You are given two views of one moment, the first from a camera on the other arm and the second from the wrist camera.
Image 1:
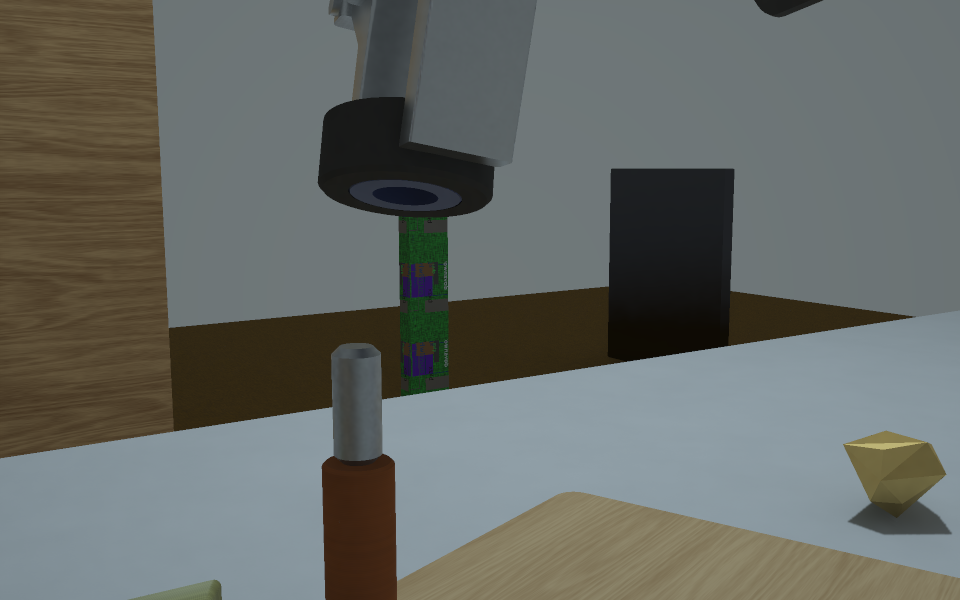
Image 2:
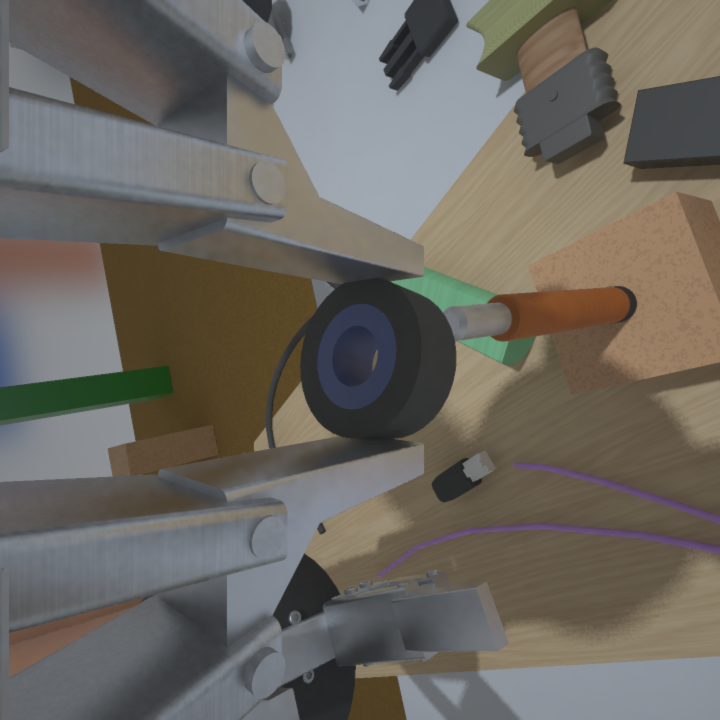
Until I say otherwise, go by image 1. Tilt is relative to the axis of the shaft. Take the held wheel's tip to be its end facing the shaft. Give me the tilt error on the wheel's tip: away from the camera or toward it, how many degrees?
Toward the camera, 17°

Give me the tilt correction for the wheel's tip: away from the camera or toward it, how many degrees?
Away from the camera, 17°

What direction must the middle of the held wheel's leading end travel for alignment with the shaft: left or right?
Left

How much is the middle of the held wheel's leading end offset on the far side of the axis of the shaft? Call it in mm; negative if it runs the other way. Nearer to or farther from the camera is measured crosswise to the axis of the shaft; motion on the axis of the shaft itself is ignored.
-3.9

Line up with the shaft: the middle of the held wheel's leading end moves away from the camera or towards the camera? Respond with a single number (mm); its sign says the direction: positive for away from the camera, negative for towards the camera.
3.9

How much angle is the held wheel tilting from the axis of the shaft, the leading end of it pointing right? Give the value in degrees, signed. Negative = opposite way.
-5
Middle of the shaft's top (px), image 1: (355, 345)
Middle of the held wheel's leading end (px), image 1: (405, 196)
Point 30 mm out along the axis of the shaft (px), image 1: (352, 169)
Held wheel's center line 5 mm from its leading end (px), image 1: (407, 167)
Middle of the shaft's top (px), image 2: (449, 324)
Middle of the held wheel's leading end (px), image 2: (393, 364)
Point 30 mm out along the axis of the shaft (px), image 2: (350, 336)
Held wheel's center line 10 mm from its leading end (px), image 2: (359, 357)
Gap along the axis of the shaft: 25.6 mm
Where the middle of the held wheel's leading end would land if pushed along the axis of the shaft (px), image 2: (476, 349)
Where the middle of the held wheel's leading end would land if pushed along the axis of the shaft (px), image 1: (407, 349)

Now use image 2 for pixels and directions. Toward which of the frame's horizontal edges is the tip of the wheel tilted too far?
Toward the bottom edge

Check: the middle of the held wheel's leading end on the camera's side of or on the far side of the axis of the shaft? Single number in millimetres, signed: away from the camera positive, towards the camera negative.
-6.8

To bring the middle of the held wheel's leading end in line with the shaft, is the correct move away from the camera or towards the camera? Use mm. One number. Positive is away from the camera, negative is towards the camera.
6.8

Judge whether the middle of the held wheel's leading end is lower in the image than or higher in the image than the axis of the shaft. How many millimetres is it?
Lower, 6.7 mm

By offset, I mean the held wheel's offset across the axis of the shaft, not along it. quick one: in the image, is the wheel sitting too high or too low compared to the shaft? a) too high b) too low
b
